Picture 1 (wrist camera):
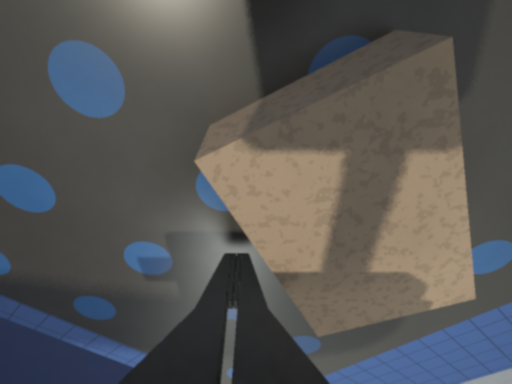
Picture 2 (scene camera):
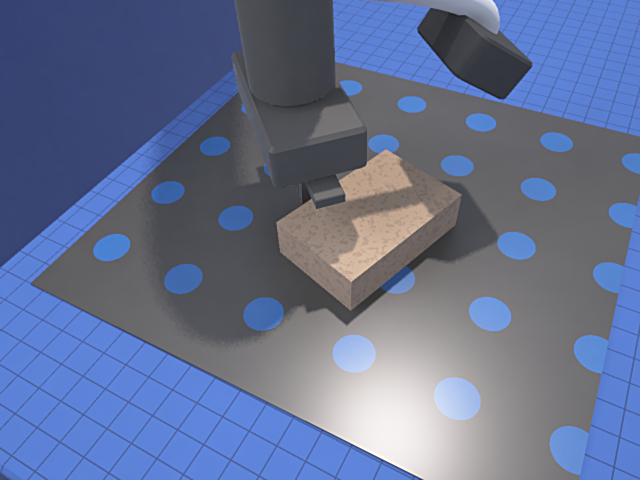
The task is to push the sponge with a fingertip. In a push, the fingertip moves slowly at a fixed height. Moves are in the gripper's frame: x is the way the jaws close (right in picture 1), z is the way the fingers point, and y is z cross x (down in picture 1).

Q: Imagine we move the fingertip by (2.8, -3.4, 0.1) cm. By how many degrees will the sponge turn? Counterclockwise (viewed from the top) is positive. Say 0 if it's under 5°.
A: -16

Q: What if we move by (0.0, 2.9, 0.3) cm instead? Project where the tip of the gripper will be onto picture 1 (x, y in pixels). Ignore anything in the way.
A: (240, 291)

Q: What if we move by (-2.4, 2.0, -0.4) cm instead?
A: (186, 292)
